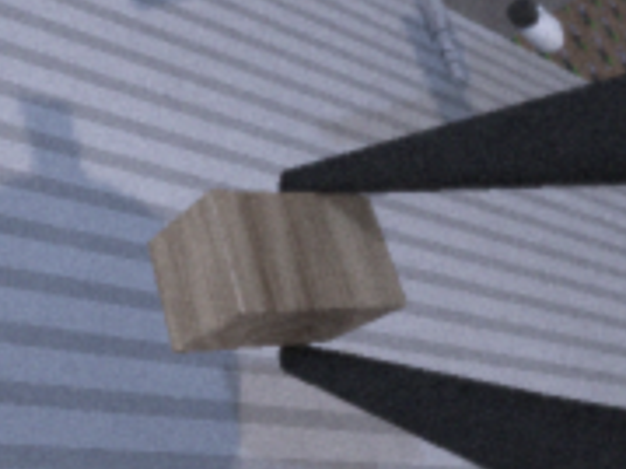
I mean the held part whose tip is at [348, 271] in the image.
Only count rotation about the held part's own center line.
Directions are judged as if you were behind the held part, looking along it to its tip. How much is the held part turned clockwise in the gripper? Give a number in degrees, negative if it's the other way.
-26

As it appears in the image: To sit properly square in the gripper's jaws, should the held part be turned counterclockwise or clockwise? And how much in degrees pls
clockwise, 26°

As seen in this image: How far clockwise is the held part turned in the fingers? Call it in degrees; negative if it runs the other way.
-26
